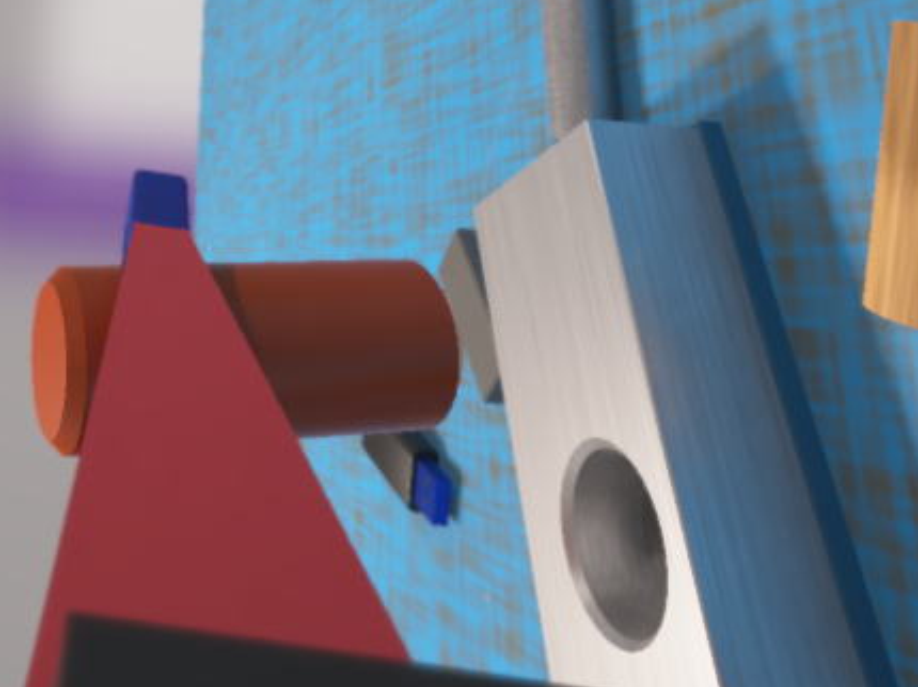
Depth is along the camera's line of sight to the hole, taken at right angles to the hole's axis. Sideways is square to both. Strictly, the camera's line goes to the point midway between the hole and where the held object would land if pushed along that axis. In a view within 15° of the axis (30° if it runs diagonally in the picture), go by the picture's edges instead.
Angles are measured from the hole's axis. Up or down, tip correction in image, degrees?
Down 6°

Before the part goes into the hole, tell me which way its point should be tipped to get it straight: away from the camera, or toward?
Toward

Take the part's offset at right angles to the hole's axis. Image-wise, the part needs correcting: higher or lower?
Lower

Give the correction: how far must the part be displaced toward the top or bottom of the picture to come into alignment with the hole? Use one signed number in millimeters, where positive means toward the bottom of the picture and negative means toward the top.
+26.5 mm

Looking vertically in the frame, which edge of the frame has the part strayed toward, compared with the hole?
The top edge

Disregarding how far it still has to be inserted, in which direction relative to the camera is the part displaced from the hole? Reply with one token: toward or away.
toward

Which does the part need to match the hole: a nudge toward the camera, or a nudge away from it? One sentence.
It needs a nudge away from the camera.

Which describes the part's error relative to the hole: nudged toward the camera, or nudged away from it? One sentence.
It's nudged toward the camera.
